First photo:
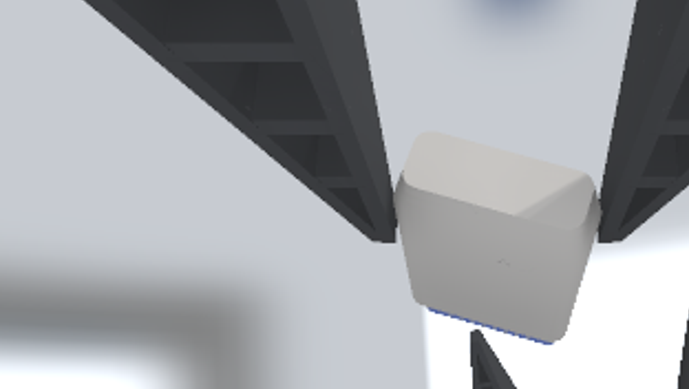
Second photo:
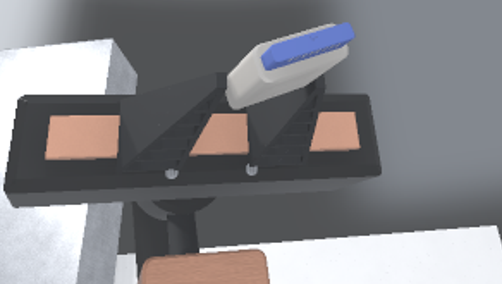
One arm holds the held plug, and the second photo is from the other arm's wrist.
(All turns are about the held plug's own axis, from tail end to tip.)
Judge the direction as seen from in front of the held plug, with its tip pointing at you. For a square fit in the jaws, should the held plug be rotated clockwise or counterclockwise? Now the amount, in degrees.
17 deg clockwise
